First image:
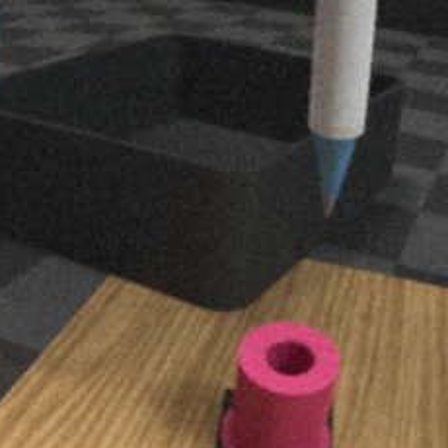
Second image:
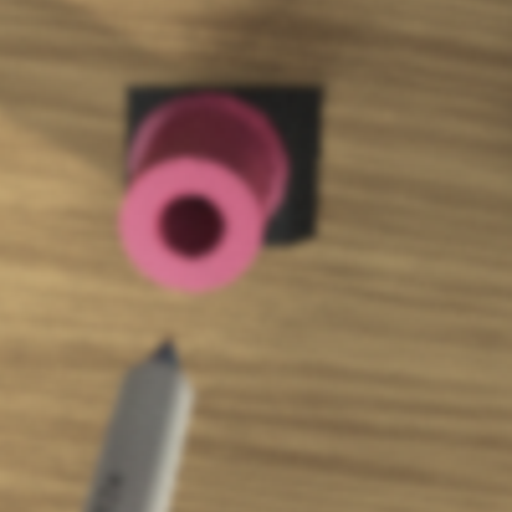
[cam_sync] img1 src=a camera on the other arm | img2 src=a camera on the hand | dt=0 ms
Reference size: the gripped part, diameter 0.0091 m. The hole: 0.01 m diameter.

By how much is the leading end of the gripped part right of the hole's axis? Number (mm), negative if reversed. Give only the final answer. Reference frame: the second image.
1.5
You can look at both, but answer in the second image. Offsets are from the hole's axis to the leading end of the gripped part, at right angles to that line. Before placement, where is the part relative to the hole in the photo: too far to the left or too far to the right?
It's too far to the right.
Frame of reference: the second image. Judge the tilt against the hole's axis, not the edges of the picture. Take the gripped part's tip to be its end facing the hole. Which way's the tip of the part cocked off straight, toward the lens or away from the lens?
Away
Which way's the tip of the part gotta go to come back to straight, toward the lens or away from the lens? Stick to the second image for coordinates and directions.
Toward
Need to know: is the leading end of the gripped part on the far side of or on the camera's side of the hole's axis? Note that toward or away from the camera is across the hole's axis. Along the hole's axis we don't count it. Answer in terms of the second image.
far side
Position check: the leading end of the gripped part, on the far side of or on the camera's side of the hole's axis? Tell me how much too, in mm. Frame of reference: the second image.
far side, 2.3 mm
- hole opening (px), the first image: [289, 356]
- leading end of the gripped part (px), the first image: [326, 215]
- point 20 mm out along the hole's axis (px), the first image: [302, 280]
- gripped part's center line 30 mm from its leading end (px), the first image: [342, 56]
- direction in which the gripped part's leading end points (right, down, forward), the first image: [0.05, 0.76, 0.64]
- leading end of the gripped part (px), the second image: [169, 339]
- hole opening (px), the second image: [190, 226]
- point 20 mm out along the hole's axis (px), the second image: [175, 278]
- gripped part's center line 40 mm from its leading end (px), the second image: [134, 472]
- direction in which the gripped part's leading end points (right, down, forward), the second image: [0.04, -0.49, 0.87]
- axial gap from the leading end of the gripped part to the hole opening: 34.4 mm
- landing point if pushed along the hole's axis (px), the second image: [196, 242]
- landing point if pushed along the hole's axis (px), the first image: [302, 355]
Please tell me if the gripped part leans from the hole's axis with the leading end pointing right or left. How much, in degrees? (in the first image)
right, 2 deg
